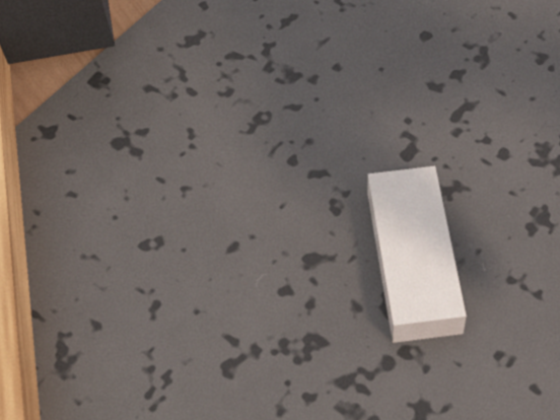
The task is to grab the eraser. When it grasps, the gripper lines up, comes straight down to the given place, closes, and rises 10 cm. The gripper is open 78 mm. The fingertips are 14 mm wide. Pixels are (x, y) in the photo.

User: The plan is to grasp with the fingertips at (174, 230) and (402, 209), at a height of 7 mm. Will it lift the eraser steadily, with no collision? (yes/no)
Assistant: no
